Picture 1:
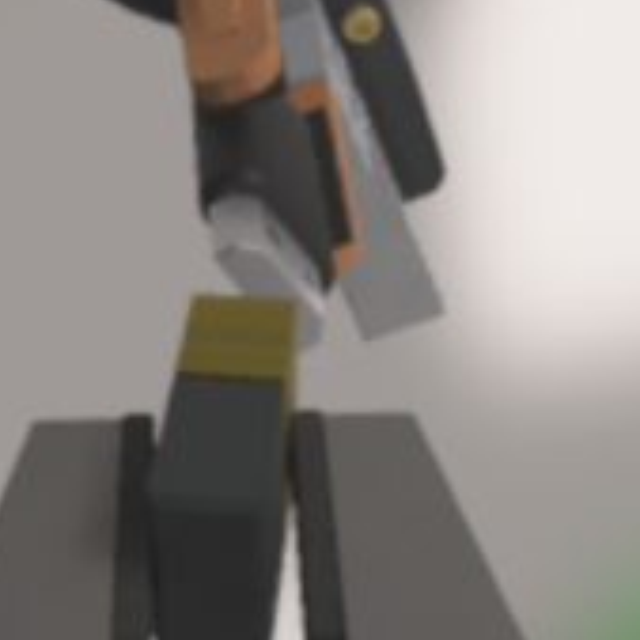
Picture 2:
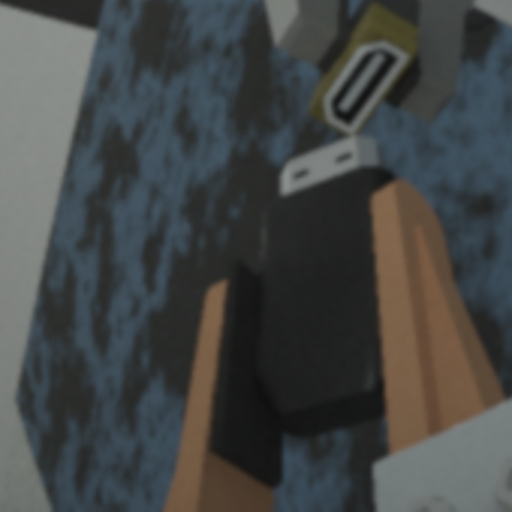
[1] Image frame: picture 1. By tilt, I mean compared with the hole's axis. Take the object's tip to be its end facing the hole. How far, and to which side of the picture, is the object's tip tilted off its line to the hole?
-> 10° to the right
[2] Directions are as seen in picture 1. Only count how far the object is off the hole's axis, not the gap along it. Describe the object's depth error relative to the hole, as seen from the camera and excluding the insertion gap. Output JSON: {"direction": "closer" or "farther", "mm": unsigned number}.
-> {"direction": "farther", "mm": 4}
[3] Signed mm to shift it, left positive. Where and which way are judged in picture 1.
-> 1 mm
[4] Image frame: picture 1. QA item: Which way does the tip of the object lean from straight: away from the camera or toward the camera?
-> The tip leans 2° toward the camera.
